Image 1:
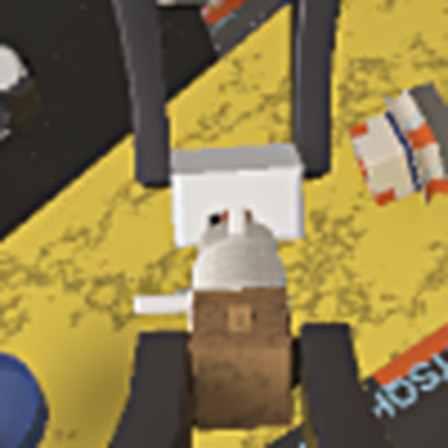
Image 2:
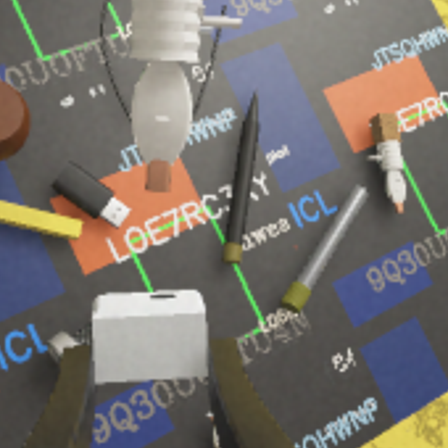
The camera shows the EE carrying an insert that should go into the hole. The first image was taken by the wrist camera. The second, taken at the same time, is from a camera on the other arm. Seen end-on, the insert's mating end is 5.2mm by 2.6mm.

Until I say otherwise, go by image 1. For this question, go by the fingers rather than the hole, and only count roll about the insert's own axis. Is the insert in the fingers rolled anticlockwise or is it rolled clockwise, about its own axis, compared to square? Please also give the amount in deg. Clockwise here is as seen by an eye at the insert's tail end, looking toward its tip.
Unclear from this view: somewhere between 16 degrees clockwise and 25 degrees anticlockwise. A closer look or another angle would help.
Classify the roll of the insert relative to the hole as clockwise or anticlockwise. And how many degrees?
Can't tell exactly from this view: probably between 30 degrees clockwise and 11 degrees anticlockwise. A closer look or another angle would help.
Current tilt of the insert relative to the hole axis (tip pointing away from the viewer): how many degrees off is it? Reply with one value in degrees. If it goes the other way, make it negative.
2
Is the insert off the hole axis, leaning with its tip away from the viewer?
Yes
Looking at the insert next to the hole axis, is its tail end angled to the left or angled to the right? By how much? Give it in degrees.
Left, 5 degrees
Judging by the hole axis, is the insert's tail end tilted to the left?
Yes
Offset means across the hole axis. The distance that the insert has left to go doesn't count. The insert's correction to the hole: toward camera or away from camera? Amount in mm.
Away from camera, 10.8 mm.
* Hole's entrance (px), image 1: (223, 220)
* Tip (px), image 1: (237, 215)
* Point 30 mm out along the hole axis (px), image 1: (239, 286)
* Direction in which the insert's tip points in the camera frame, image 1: [-0.07, -0.27, 0.96]
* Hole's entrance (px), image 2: (162, 296)
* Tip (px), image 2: (157, 191)
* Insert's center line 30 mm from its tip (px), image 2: (164, 42)
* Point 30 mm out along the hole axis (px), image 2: (157, 164)
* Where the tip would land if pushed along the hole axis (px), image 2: (162, 311)
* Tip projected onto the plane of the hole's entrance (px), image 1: (223, 165)
